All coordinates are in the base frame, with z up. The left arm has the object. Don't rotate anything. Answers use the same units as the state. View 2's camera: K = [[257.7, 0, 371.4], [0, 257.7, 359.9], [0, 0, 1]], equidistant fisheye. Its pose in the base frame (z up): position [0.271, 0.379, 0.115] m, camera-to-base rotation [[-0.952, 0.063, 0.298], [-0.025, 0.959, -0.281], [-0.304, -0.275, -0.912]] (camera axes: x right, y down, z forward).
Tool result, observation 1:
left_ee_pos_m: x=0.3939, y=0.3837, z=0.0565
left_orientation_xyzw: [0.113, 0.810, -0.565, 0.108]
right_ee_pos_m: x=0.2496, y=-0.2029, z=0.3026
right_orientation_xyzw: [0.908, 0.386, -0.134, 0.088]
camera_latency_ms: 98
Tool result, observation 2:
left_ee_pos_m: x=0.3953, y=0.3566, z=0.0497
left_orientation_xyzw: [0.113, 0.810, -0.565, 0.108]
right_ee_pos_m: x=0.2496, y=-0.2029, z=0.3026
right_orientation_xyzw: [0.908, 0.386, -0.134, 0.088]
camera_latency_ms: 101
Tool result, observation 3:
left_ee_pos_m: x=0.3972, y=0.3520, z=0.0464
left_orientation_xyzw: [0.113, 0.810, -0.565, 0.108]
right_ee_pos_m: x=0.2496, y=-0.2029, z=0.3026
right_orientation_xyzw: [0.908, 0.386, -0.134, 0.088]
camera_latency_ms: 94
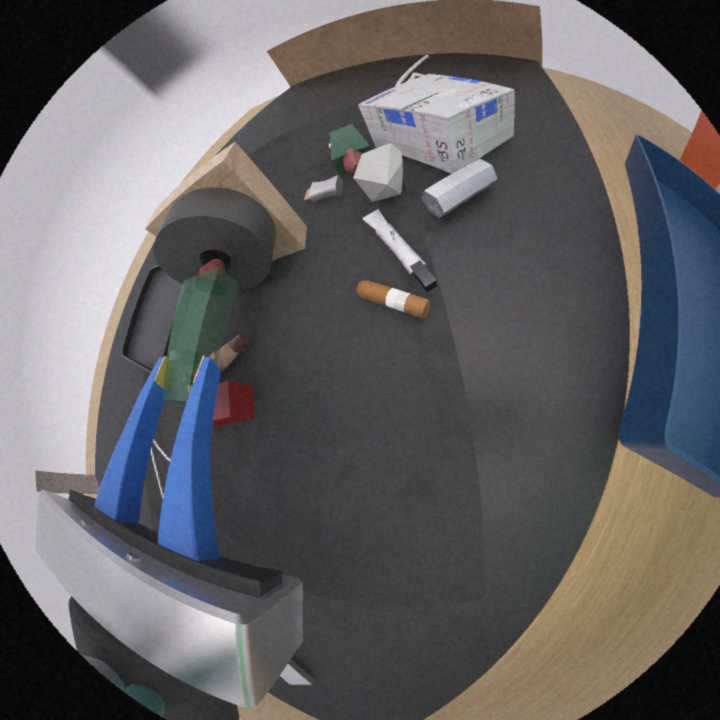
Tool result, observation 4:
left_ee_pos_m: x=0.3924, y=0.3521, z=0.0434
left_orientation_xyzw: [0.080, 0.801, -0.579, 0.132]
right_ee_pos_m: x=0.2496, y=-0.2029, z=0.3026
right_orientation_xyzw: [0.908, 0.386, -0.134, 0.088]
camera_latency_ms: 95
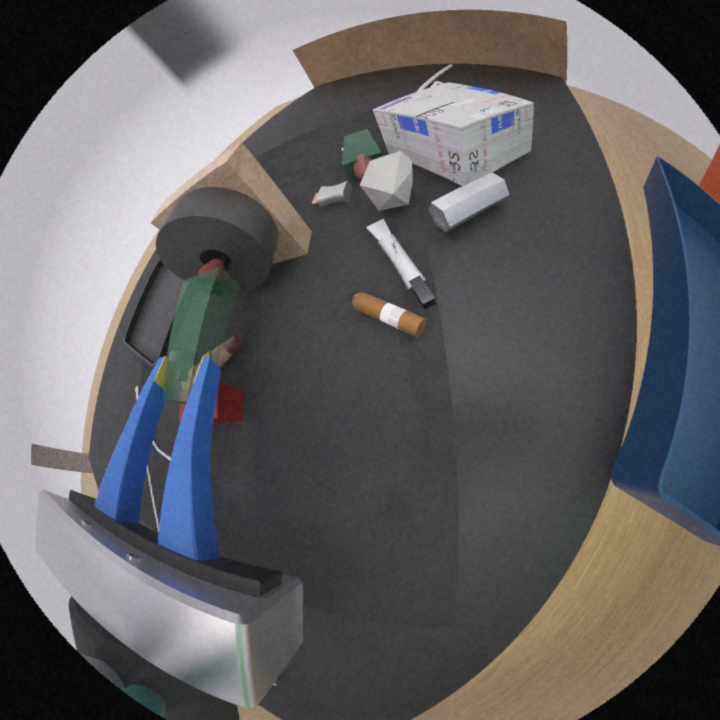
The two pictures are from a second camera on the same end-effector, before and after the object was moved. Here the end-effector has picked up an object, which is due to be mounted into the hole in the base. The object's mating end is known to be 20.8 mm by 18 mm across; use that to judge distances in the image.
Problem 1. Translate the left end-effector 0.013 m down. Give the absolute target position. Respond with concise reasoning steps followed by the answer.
Now at x=0.3924, y=0.3521, z=0.0434
Move by x=0.0000, y=0.0000, z=-0.0130
x: 0.3924 + 0.0000 = 0.3924
y: 0.3521 + 0.0000 = 0.3521
z: 0.0434 - 0.0130 = 0.0304
Answer: x=0.3924, y=0.3521, z=0.0304
